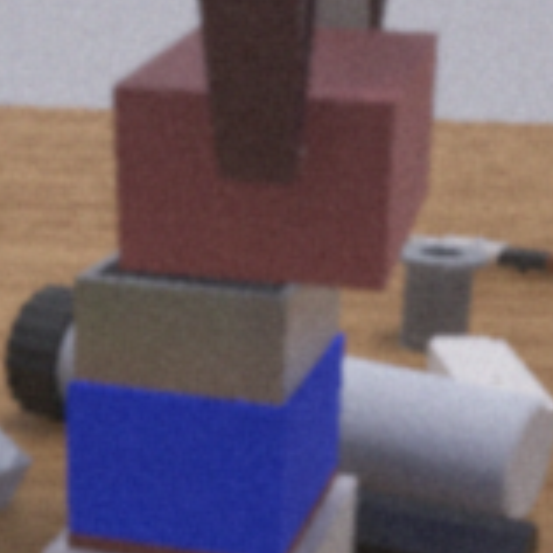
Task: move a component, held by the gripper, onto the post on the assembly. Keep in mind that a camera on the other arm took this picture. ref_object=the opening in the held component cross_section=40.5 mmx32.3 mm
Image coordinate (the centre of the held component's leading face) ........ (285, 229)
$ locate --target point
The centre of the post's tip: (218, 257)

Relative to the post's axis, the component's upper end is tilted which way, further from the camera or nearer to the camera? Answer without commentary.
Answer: nearer
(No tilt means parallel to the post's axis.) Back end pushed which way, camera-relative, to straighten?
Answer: Away from the camera.
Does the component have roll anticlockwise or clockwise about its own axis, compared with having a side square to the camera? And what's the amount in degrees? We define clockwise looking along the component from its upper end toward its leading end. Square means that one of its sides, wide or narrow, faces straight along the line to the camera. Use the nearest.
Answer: clockwise, 12 degrees
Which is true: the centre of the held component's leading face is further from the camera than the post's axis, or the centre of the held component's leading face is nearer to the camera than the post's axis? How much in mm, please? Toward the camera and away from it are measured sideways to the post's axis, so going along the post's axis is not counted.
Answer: Unclear from this view: somewhere between 15.0 mm nearer and 5.0 mm nearer. A closer look or another angle would help.
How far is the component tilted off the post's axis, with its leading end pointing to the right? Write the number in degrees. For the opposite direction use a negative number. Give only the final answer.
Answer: +2
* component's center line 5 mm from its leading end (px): (285, 194)
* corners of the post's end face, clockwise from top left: (73, 277), (161, 223), (345, 240), (287, 299)
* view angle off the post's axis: 77 degrees
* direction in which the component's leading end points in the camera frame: [0.00, 0.89, 0.46]
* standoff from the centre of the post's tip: 7.4 mm
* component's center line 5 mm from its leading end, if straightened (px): (286, 193)
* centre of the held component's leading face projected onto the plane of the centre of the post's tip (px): (282, 281)
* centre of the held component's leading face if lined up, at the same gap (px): (219, 208)
